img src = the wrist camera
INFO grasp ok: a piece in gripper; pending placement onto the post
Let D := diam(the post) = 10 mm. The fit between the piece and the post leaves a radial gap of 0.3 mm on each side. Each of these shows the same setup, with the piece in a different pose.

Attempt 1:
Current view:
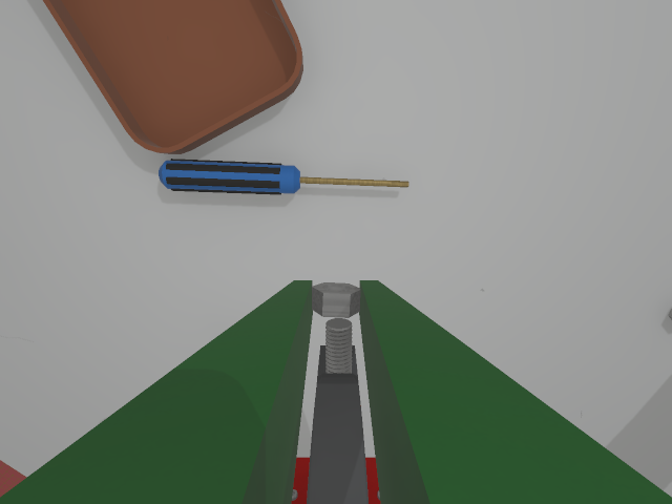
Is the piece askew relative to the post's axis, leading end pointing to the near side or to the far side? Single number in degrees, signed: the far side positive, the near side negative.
-5
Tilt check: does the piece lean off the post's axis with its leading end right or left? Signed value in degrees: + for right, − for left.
-3
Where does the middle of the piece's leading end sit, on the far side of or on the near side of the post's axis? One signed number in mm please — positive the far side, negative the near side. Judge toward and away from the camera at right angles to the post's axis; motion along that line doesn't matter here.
1.3
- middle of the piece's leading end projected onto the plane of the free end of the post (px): (335, 321)

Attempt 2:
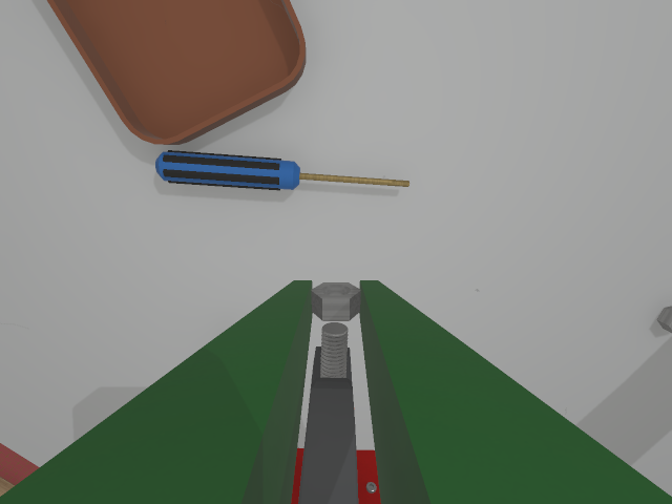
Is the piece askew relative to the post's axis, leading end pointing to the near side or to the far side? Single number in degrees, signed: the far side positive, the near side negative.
0
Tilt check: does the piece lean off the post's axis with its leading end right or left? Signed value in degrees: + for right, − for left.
2
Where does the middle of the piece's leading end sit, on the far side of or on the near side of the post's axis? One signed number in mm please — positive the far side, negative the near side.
1.5
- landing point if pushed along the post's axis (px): (335, 326)

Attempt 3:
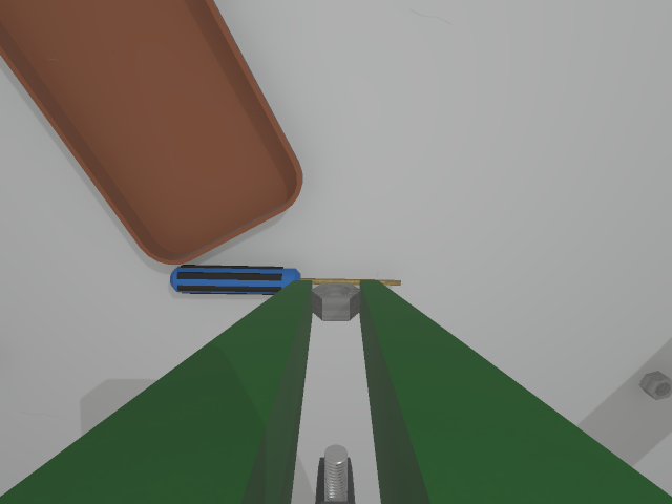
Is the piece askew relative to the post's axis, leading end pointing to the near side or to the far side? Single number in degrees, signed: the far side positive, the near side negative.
0
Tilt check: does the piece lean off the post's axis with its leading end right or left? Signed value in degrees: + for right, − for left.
0
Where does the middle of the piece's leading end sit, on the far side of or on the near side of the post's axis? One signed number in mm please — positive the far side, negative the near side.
0.0
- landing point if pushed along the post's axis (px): (336, 453)

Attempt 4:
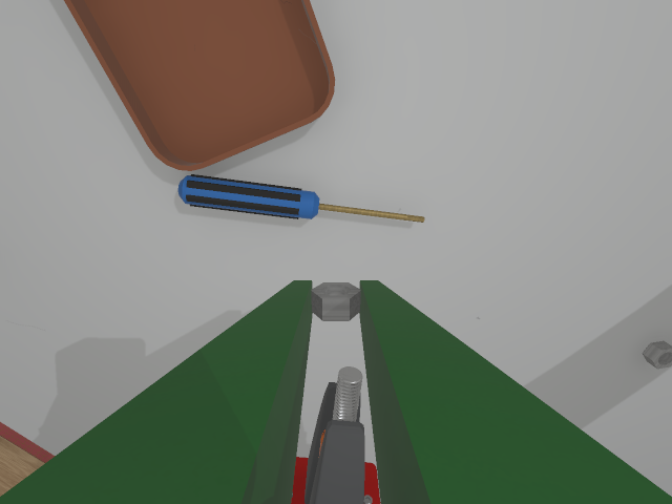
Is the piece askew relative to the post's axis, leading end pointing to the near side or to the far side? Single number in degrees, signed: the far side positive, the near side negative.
-4
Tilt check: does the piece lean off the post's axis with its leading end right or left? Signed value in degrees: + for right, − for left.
6
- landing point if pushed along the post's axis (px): (329, 372)

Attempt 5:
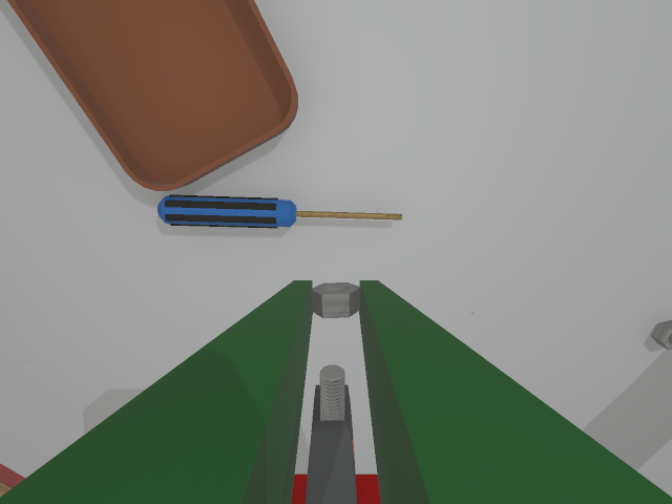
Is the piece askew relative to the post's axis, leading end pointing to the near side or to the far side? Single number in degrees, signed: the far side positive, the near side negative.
-7
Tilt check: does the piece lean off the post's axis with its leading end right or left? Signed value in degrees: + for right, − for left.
2
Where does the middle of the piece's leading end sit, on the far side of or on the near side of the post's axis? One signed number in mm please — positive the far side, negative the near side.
-0.5
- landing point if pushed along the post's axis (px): (336, 372)

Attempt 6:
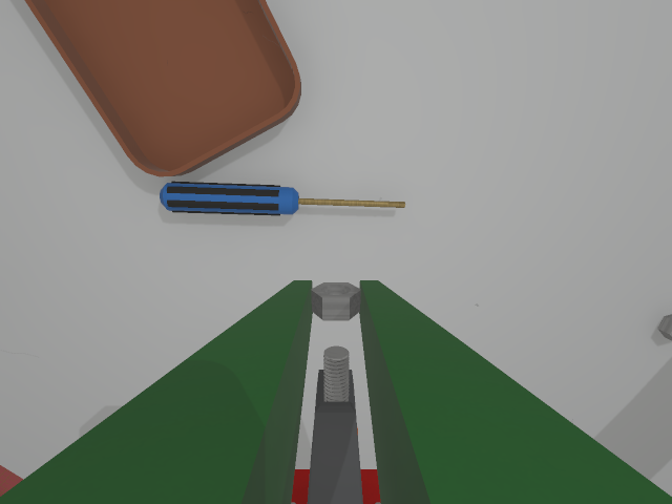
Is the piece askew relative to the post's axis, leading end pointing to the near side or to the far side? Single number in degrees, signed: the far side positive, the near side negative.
0
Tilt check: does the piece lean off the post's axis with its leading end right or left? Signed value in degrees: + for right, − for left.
0
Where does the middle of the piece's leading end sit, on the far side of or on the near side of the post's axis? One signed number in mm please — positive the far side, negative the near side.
-0.1
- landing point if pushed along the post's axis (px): (335, 352)

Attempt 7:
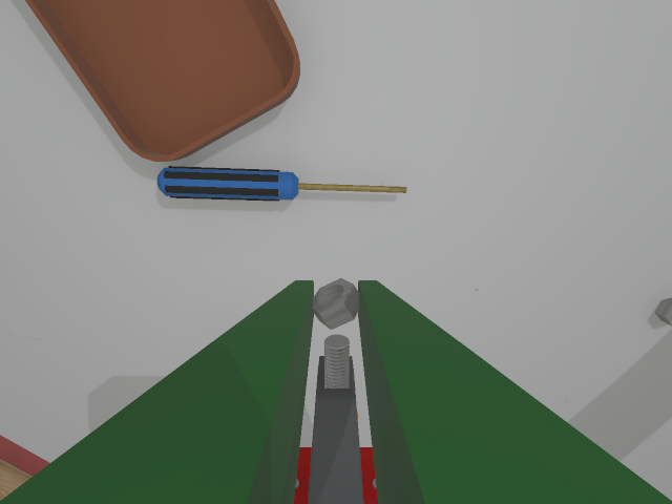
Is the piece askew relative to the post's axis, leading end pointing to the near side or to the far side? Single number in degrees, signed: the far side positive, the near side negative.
10
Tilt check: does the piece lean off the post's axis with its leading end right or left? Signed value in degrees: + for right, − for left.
28
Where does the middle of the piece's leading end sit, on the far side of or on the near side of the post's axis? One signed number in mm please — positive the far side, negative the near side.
-0.7
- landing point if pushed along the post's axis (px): (341, 341)
